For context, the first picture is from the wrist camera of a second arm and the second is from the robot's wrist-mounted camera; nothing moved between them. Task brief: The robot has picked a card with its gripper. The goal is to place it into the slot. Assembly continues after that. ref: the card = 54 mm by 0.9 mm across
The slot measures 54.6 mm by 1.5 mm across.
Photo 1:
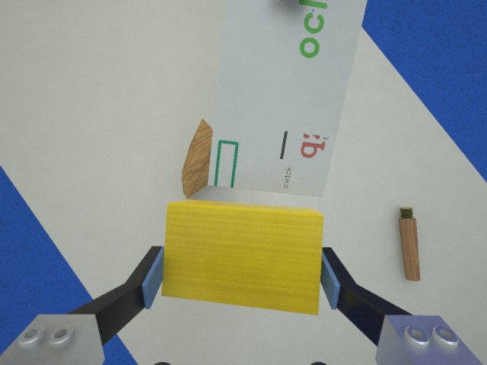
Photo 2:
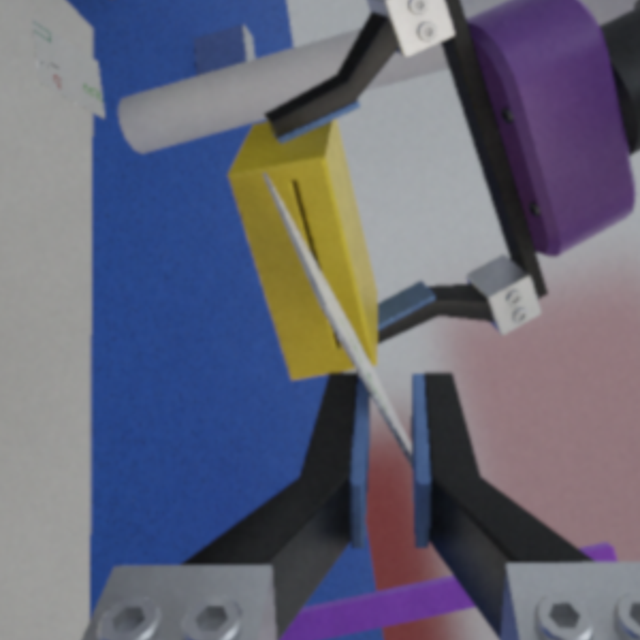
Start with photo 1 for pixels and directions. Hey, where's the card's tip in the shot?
[266, 191]

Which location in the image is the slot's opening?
[250, 206]

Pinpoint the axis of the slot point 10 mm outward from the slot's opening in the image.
[251, 185]

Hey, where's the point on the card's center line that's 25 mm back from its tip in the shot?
[275, 137]

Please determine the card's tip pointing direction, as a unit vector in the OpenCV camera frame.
[-0.13, 0.95, 0.27]

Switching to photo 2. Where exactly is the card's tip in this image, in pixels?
[312, 260]

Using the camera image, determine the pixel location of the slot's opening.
[317, 269]

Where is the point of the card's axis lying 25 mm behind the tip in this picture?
[329, 295]

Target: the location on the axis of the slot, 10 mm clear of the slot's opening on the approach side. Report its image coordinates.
[314, 288]

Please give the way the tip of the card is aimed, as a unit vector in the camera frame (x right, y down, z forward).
[-0.29, -0.23, 0.93]

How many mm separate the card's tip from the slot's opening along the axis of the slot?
7.7 mm

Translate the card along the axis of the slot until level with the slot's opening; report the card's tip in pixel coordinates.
[314, 246]

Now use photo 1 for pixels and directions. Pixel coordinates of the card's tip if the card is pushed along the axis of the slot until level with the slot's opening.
[265, 207]

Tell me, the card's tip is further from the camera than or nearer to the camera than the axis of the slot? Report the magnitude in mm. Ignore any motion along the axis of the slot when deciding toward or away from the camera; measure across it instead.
1.6 mm nearer

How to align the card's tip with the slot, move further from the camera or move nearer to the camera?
Further

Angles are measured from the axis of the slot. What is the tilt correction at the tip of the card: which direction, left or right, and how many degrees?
Right, 5°

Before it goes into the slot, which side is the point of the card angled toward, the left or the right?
It's angled toward the left.

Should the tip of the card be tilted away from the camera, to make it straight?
No

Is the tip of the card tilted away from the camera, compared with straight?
Yes

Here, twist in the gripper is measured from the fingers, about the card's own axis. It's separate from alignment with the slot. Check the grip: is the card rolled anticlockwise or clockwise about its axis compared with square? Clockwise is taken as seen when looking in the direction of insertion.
Anticlockwise

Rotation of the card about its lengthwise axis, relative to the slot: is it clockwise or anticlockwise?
Anticlockwise

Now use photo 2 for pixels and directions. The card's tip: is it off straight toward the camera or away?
Away, by 12°.

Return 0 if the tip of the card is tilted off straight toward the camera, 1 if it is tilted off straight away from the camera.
1

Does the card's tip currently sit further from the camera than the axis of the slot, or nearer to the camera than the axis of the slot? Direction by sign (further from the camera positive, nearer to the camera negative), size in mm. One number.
-7.0

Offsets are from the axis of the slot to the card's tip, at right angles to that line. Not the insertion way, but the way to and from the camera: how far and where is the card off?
7.0 mm too close to the camera

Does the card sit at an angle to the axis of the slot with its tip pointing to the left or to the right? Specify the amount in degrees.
13° left

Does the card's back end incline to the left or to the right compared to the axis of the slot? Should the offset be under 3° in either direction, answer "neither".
Right
